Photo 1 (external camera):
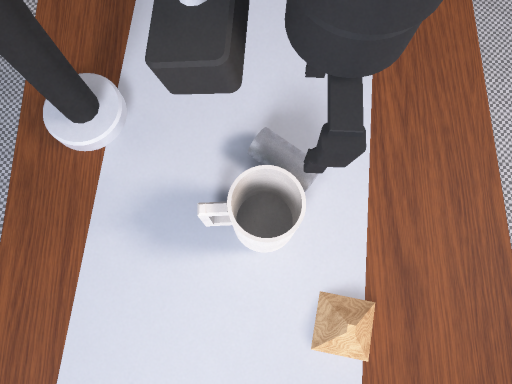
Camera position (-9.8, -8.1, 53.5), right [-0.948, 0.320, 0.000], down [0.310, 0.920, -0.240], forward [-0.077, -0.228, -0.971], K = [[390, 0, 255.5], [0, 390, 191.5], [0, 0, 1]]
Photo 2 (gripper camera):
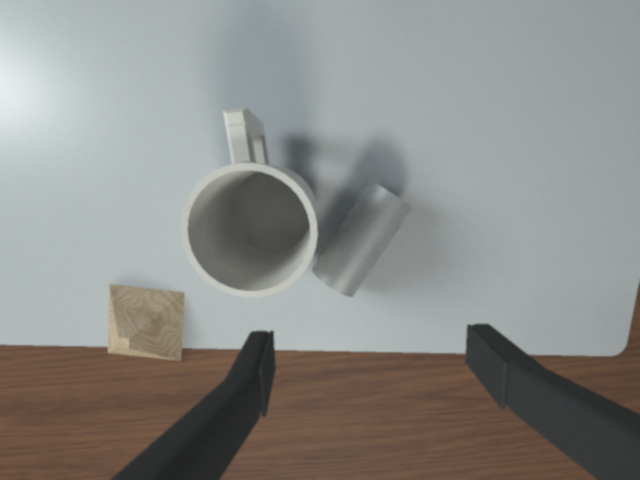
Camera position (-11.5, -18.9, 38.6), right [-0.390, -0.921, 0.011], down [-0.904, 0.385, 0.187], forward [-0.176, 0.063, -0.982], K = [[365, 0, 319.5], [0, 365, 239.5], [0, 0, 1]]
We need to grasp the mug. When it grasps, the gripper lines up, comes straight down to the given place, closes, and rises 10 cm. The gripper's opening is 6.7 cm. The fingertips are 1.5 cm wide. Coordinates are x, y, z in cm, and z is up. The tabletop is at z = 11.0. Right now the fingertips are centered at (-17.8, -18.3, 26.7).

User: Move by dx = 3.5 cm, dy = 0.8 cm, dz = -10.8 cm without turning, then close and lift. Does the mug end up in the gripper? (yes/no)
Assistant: yes

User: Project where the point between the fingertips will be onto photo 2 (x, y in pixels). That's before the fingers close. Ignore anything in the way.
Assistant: (313, 222)
